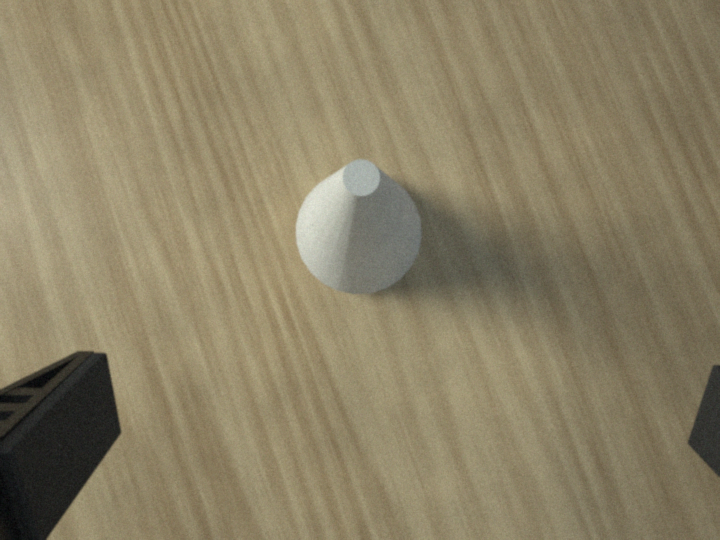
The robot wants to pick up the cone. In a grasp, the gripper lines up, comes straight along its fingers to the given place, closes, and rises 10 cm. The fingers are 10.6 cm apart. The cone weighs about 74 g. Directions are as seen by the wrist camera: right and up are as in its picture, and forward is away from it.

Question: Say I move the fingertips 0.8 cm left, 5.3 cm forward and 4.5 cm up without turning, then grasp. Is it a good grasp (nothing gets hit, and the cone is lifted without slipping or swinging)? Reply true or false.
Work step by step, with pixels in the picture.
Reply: Open fingertips: [180, 191] and [541, 199]
Their height above the table: 6.9 cm
Way in: clear.
The fingers overlap it by 1.7 cm from their tips.
Width at the pads: 1.7 cm
Once gripped, the pads press on it about 15° from head-on.
Weight: about 74 g
Center of mass: [359, 220]
The pads can hold that.
Answer: true
